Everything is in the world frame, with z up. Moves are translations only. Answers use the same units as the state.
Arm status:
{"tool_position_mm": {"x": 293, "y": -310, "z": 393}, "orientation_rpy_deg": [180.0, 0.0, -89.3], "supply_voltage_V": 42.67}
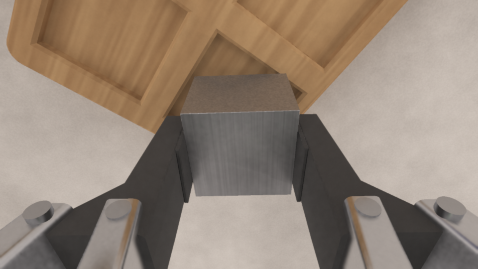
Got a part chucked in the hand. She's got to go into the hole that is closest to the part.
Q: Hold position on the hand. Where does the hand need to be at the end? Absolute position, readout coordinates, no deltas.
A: {"x": 293, "y": -310, "z": 393}
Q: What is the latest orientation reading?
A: [180.0, 0.0, -89.3]
